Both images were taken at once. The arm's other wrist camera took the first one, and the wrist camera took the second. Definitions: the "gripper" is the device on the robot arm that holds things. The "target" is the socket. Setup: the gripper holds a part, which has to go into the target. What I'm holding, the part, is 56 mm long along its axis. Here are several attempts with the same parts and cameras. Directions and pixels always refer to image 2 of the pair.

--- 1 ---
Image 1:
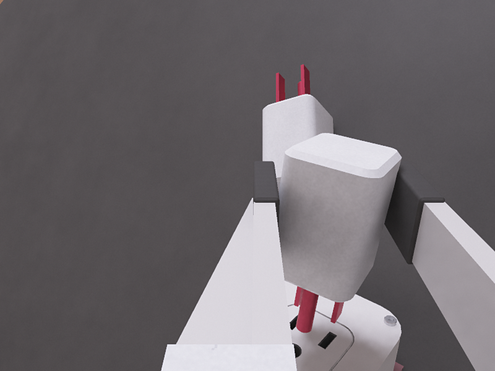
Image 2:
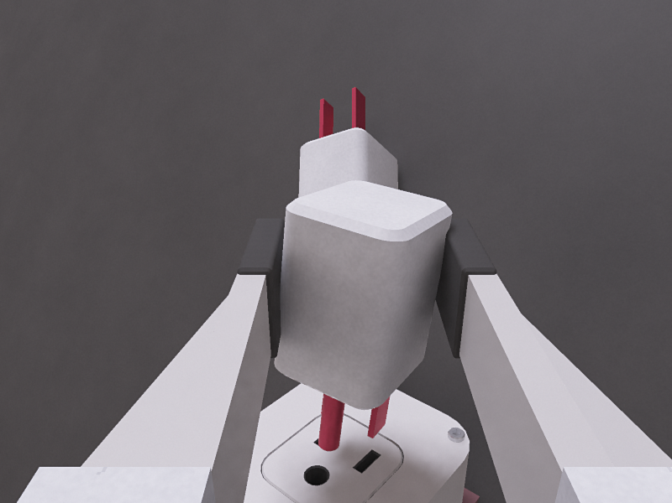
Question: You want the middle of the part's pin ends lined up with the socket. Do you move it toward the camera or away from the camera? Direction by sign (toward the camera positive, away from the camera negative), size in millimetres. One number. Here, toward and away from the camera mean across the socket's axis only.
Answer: -0.9
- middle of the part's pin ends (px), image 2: x=341, y=431
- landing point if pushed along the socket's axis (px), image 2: x=341, y=463

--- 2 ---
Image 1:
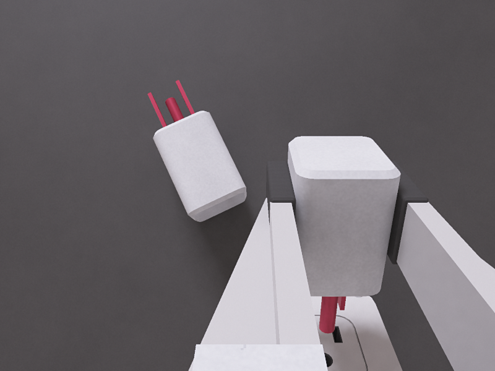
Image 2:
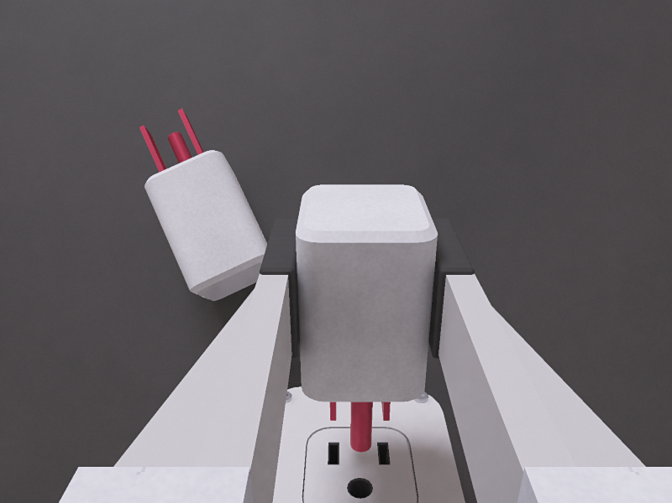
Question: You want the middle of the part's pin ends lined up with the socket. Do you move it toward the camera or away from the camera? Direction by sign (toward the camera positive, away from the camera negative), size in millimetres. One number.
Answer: 0.0
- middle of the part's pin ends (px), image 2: x=360, y=427
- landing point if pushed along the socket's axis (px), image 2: x=359, y=468

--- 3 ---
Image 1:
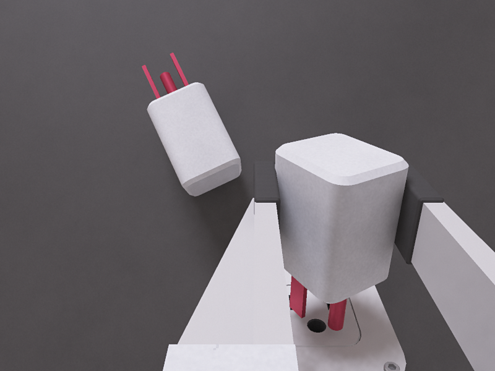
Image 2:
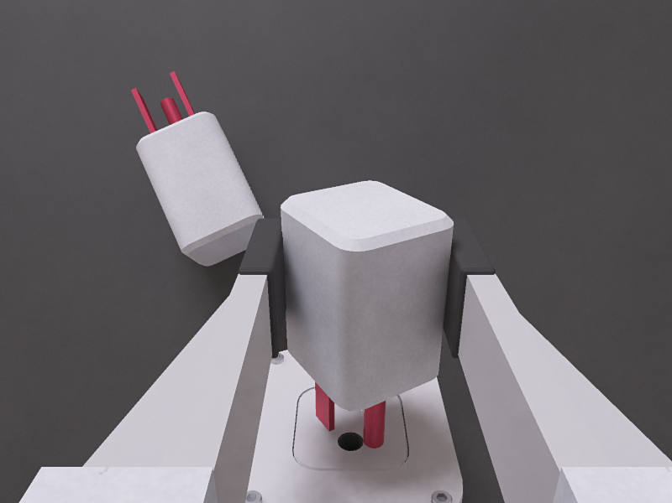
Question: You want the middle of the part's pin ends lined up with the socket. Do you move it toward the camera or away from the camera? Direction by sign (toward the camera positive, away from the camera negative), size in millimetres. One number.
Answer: -3.8
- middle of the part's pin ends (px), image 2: x=359, y=426
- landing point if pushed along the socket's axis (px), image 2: x=359, y=435

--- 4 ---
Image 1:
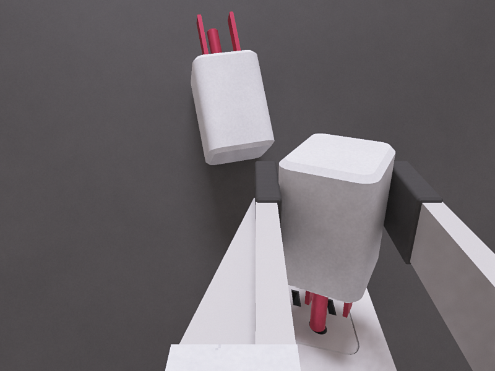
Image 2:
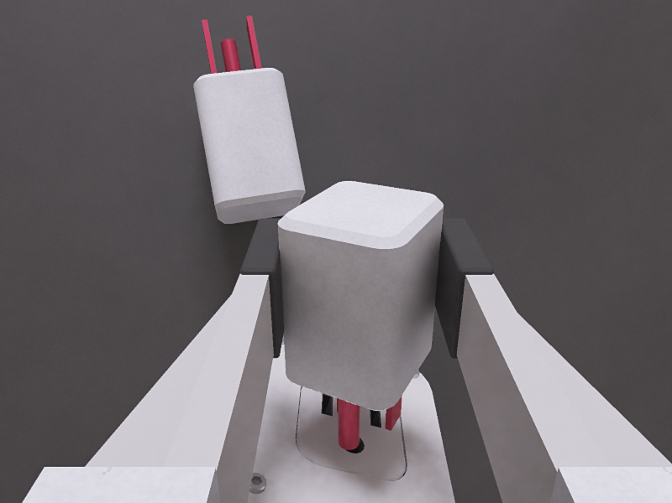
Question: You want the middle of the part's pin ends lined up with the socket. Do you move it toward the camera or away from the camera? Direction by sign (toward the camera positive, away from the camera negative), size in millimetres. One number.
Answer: -3.0
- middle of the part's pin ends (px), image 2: x=359, y=427
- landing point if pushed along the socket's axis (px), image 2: x=355, y=436
